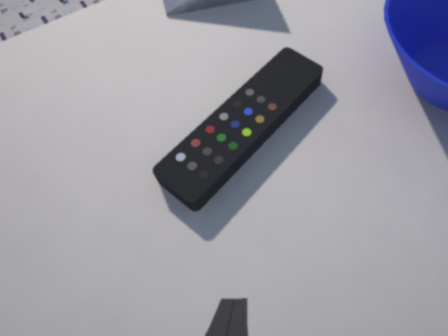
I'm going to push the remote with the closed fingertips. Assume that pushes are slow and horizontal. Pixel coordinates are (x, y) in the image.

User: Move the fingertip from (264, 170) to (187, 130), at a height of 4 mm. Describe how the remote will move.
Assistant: It slides, and turns clockwise by about 35° (seen from above).
